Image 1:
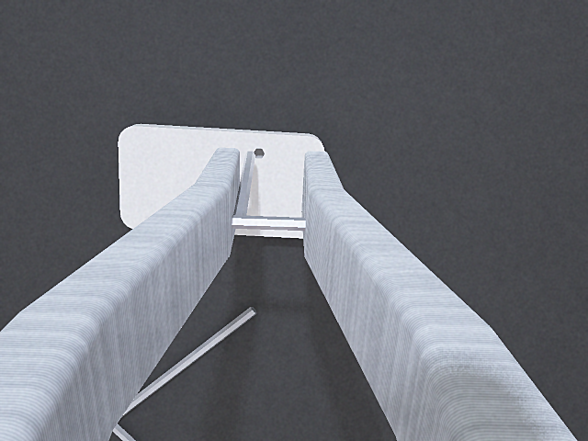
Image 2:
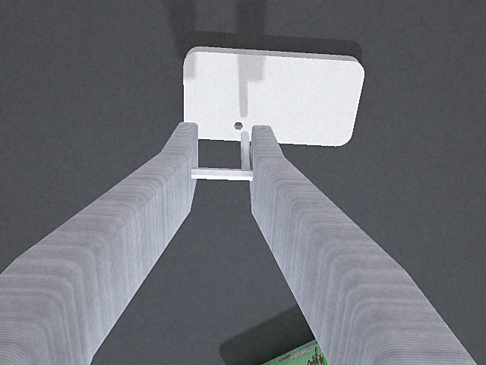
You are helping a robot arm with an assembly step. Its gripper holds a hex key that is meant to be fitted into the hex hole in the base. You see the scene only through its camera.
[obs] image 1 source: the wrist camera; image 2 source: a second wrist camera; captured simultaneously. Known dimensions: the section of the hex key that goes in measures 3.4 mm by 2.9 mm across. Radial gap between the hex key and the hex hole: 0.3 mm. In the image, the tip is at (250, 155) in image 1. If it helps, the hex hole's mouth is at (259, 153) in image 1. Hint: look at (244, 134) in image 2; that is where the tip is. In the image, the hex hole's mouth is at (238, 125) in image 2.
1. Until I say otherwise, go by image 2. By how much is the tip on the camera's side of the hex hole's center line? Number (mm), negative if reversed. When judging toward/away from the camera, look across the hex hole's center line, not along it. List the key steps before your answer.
Tip at (244, 134), hex hole at (238, 125)
Gap along the axis ≈ 6.8 mm
Pushed straight in, it lands at (244, 127)
Its miss has a component of 1.3 px farther from the camera
Scale that way ≈ 2.19 px/mm
Offset = 1.3 / 2.19 = 0.6 mm
Answer: -0.6
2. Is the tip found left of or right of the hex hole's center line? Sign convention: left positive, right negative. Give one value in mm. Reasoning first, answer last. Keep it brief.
Tip at (244, 134), hex hole at (238, 125)
Gap along the axis ≈ 6.8 mm
Pushed straight in, it lands at (244, 127)
Its miss has a component of 6.1 px right
Scale that way ≈ 2.4 px/mm
Offset = 6.1 / 2.4 = 2.5 mm
Answer: -2.5
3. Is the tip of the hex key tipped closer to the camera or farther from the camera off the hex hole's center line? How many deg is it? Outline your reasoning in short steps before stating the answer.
If it were straight, the hex key would be seen about 26° from end-on
It's seen about 15° from end-on
Its tail end leans 26 - 15 = 11° closer to the camera, so its tip points farther from the camera
Answer: farther, 11°
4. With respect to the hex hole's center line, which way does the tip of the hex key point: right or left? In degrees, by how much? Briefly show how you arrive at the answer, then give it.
Tip at (244, 134)
30 mm back along its center line: (246, 156)
If it were straight, that would be at (245, 172)
The difference has a component of 0.7 px right
At about 2.9 px/mm, that's 0.7 / 2.9 = 0.2 mm
Its tail end leans asin(0.2 / 30) = 0° that way
Answer: 0°
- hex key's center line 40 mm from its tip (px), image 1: (241, 207)
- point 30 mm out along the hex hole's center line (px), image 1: (254, 169)
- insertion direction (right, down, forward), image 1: [-0.02, -0.28, 0.96]
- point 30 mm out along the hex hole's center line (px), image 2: (238, 161)
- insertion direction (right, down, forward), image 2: [-0.01, -0.53, 0.85]
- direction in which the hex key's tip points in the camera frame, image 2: [-0.01, -0.35, 0.93]
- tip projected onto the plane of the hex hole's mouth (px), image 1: (251, 151)
